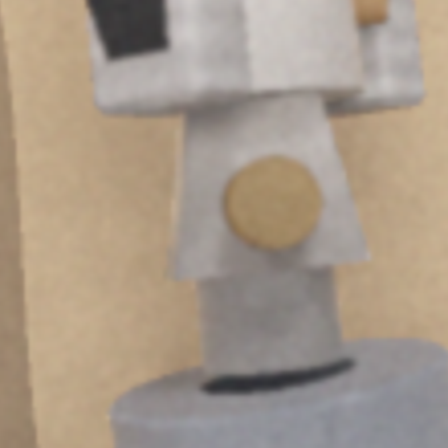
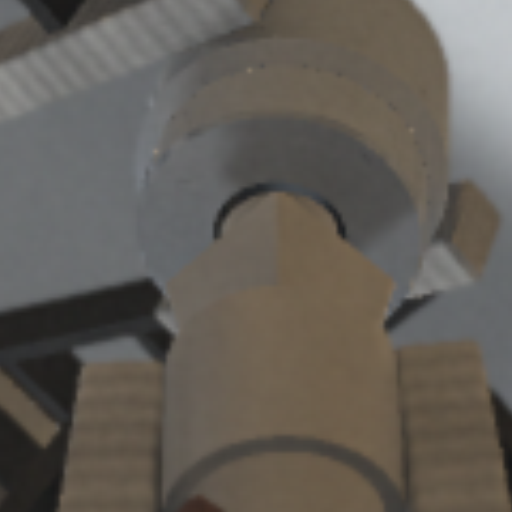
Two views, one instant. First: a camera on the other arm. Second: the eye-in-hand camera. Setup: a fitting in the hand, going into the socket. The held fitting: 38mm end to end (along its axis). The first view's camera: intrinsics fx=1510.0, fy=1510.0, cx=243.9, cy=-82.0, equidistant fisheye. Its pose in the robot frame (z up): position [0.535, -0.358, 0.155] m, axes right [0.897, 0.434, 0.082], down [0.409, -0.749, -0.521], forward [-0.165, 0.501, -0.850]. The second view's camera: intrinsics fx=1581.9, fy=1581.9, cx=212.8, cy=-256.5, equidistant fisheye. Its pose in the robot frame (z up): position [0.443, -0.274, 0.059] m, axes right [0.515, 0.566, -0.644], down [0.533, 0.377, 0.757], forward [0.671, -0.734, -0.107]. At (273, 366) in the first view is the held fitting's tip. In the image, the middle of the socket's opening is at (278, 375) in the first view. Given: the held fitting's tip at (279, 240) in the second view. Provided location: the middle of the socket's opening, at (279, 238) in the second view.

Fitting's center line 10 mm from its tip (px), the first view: (256, 195)
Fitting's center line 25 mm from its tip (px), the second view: (282, 485)
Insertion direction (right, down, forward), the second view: [0.14, -0.26, 0.95]
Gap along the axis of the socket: 1 mm
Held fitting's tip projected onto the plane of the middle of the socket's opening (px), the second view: (280, 235)
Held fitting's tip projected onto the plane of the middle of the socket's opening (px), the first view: (275, 375)

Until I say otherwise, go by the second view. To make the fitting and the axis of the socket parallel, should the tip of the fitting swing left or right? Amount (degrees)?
Right, 6°

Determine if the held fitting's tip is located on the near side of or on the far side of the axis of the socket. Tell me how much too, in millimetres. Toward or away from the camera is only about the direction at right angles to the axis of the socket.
0 mm

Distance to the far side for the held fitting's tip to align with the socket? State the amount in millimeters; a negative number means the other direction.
0

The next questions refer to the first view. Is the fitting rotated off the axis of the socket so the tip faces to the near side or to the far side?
Near side

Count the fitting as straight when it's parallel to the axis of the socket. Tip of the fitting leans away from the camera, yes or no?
No
